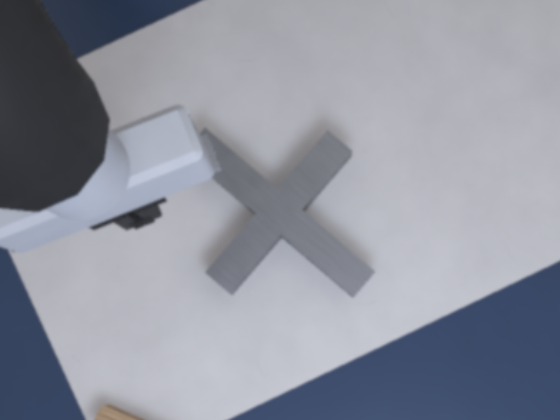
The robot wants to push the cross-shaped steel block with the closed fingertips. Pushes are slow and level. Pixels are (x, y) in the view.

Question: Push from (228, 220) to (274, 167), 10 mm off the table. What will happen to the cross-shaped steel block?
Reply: It slides, and turns clockwise by about 30° (seen from above).
